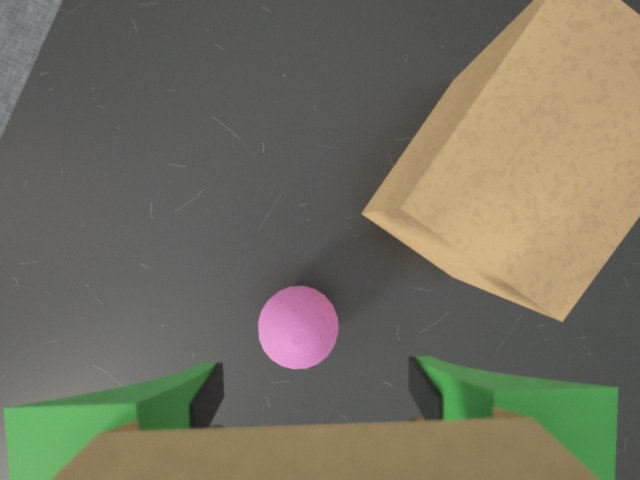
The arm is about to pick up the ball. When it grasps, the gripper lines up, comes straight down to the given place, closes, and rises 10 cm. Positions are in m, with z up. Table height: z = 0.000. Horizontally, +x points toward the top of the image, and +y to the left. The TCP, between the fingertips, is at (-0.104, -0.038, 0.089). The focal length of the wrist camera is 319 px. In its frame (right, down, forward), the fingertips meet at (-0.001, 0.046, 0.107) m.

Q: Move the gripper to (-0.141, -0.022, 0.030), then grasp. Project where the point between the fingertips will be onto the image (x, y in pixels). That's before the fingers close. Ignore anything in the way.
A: (285, 391)

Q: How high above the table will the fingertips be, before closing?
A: 0.030 m

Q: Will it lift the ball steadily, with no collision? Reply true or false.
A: false
